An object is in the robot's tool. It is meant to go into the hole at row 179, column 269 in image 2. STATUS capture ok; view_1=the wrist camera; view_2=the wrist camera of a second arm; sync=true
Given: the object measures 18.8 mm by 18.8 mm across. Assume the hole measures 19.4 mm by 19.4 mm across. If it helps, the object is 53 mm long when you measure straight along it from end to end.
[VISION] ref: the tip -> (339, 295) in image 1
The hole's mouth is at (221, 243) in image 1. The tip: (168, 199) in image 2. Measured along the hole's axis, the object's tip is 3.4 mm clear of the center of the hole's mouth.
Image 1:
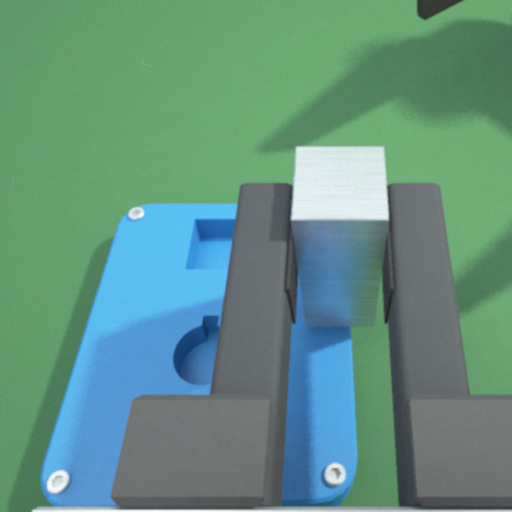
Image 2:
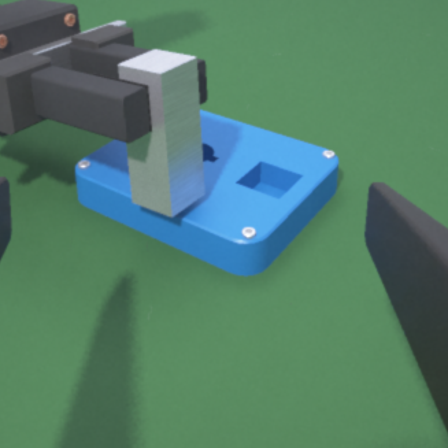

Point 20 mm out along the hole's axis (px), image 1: (211, 202)
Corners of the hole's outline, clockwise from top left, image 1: (194, 219), (254, 219), (250, 269), (185, 269)
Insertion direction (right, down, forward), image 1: [-0.04, 0.65, 0.76]
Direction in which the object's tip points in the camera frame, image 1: [0.00, 0.59, 0.81]
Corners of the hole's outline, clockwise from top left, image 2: (235, 182), (261, 161), (303, 175), (279, 199)
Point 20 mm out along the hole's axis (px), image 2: (271, 134)
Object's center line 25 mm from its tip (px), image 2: (163, 136)
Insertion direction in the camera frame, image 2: [0.02, 0.91, 0.42]
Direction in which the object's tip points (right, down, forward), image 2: [0.06, 0.94, 0.35]
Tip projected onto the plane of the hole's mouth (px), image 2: (169, 206)
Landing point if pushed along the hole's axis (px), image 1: (339, 301)

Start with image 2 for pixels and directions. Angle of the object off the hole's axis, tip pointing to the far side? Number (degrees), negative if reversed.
-4.5

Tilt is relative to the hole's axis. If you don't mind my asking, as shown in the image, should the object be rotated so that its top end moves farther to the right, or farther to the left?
Its top end should move 2.4° farther to the right.

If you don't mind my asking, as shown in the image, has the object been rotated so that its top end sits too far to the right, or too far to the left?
Its top end sits 2.4° too far to the left.

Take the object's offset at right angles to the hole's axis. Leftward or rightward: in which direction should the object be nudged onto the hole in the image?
Rightward

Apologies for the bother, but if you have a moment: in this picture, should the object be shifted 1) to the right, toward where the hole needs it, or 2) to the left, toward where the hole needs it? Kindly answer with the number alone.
1

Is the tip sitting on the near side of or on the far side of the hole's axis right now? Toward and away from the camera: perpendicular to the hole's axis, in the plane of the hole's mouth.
Near side

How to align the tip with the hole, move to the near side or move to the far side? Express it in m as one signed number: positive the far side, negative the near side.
0.0185

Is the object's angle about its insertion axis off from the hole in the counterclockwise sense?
No.

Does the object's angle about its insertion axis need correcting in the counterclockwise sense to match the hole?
Yes.
